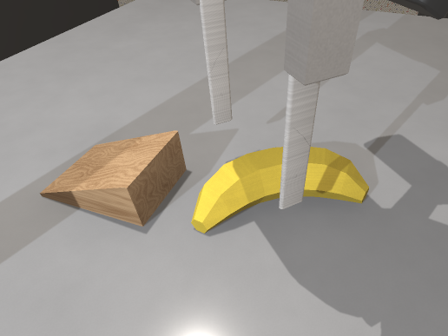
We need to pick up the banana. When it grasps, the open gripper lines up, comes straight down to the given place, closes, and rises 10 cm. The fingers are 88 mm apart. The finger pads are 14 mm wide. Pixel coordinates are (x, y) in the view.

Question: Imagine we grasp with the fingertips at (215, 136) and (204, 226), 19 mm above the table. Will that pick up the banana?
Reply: No.
